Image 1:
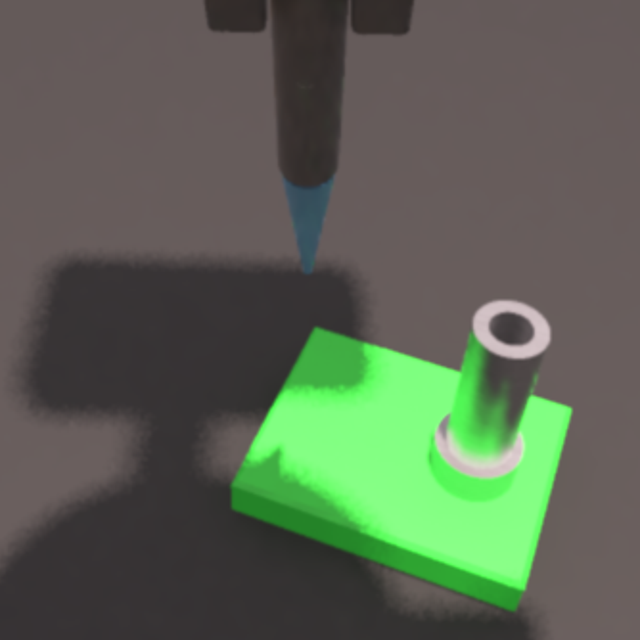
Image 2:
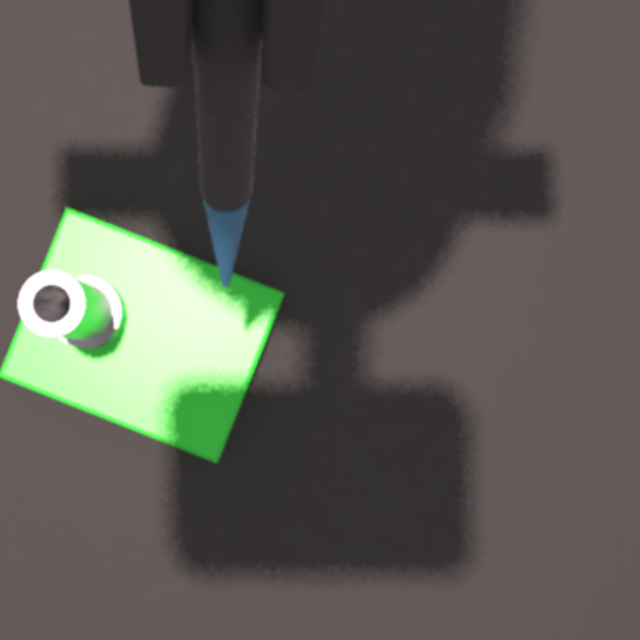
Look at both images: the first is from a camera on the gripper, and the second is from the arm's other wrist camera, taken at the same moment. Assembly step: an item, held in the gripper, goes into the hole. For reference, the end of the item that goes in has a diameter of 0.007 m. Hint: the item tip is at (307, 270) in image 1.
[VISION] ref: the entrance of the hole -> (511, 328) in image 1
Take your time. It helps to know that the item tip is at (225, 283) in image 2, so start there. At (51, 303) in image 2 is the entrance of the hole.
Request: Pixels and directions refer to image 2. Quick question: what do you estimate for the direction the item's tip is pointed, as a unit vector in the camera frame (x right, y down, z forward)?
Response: [-0.03, 0.38, 0.92]
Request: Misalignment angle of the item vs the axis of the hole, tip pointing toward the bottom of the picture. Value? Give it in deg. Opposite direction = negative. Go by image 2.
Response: 21
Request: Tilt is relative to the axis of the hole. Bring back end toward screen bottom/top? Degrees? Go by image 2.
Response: Toward screen bottom, 21°
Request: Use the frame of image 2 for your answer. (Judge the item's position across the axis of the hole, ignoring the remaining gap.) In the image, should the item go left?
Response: Yes
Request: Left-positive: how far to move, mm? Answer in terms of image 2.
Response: 34.5 mm
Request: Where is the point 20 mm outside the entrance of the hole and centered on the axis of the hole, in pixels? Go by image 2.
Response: (23, 296)
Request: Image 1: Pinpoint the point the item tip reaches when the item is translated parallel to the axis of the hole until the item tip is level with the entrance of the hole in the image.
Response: (303, 335)
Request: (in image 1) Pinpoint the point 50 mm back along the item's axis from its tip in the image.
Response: (308, 67)
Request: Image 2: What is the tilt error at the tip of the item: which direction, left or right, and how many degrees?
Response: Left, 2°
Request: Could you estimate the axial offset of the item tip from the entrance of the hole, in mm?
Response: 14.8 mm
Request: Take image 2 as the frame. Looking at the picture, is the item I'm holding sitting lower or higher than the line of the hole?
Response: higher
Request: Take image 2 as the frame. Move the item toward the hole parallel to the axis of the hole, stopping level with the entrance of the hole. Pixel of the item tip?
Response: (228, 289)
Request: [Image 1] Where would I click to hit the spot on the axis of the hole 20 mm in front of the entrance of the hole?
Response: (537, 240)
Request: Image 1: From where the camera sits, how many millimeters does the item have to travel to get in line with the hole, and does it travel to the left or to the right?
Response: 33.3 mm, to the right
